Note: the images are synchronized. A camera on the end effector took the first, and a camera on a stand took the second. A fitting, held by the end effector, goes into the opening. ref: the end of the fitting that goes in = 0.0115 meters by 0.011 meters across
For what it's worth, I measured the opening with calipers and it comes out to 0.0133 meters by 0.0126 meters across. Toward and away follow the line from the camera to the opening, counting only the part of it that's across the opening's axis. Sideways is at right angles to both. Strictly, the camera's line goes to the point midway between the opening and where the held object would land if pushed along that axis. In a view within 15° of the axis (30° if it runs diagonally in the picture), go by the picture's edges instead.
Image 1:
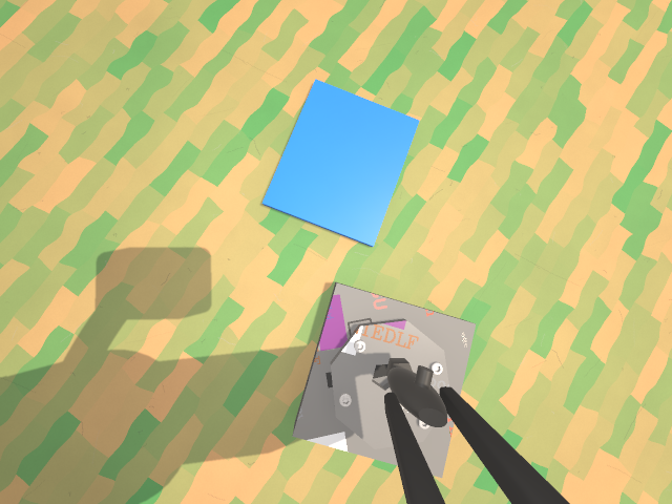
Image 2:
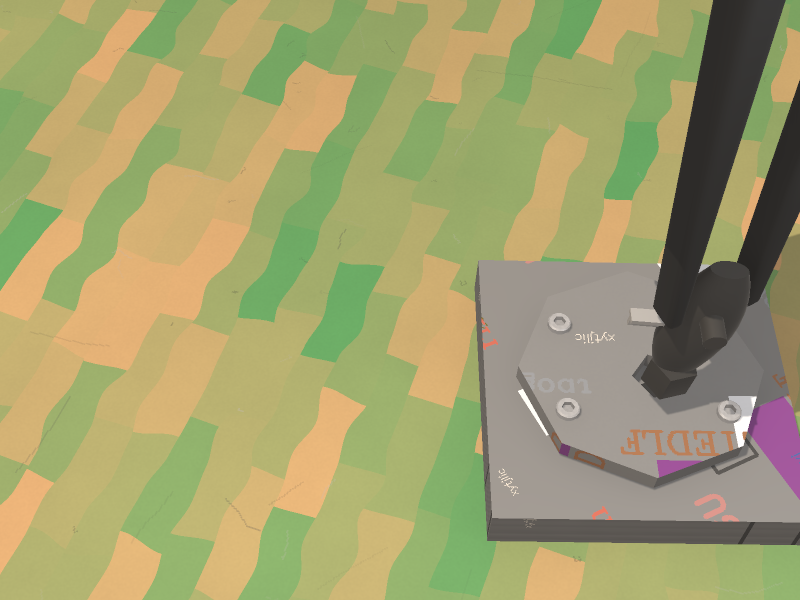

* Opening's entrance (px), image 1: (384,376)
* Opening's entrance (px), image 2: (658,376)

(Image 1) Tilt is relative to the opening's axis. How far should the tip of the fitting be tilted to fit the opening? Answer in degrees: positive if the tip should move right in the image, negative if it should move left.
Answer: -4°

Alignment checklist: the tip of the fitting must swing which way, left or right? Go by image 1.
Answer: left
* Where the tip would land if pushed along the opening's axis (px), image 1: (391,361)
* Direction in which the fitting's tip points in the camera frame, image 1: [0.01, 0.17, 0.99]
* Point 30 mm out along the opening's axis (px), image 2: (685,306)
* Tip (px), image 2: (663,380)

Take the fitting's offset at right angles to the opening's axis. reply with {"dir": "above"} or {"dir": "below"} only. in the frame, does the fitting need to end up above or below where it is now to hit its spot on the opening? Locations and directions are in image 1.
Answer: {"dir": "below"}

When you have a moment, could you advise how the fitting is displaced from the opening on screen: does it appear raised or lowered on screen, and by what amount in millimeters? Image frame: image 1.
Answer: Raised, 7 mm
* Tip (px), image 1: (397,368)

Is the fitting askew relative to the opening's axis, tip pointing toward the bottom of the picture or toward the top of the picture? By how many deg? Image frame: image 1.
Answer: Down, 4 degrees

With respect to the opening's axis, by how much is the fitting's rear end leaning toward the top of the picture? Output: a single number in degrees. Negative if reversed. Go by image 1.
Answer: 4

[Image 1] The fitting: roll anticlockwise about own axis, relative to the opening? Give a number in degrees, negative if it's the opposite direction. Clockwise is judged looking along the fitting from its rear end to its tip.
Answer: -1
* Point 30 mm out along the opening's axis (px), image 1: (403,407)
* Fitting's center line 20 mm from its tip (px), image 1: (408,384)
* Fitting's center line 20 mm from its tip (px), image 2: (689,337)
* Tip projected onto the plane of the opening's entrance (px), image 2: (655,401)

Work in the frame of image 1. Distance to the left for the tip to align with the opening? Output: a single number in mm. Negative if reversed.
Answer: 4
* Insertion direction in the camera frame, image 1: [-0.06, 0.11, 0.99]
